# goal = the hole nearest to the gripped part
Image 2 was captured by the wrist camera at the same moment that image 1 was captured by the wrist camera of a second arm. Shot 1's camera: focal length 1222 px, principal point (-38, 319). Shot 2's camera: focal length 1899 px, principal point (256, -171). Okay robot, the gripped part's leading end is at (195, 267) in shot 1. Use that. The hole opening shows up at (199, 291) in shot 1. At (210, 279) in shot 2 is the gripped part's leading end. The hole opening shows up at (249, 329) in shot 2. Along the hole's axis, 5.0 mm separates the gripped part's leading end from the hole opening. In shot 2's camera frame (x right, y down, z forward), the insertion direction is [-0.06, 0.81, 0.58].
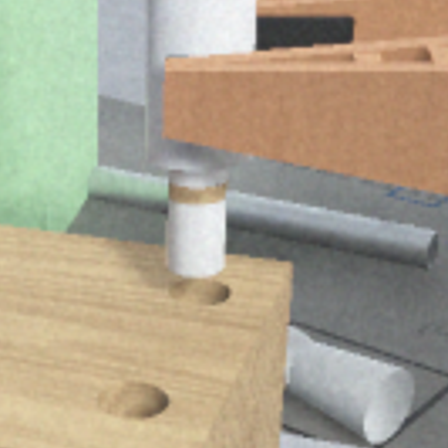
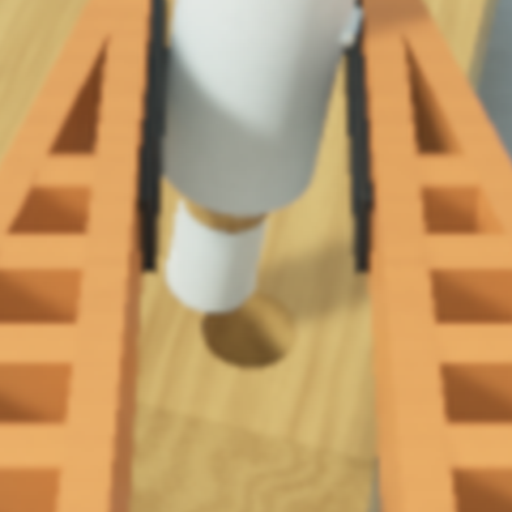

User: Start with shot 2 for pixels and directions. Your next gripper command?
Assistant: Swing the gripped part's rear end 5 degrees to the left, pivoting on its bottom. Move the gripped part 3.5 mm to the right. Then slide it straight in.
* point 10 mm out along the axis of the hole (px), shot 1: (202, 219)
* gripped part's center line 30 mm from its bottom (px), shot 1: (200, 19)
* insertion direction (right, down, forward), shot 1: [0.05, 0.89, 0.46]
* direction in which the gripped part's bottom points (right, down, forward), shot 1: [0.05, 0.92, 0.38]
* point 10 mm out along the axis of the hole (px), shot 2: (257, 245)
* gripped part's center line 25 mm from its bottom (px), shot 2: (256, 46)
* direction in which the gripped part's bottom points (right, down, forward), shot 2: [-0.15, 0.81, 0.57]
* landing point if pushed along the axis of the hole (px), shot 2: (207, 321)
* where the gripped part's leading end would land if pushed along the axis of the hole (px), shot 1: (194, 303)
